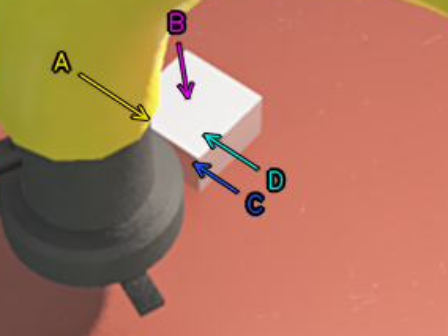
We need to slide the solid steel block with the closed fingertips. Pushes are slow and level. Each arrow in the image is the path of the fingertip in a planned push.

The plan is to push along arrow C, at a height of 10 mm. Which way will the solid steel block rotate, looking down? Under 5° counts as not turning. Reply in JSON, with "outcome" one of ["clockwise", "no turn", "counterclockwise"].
{"outcome": "clockwise"}
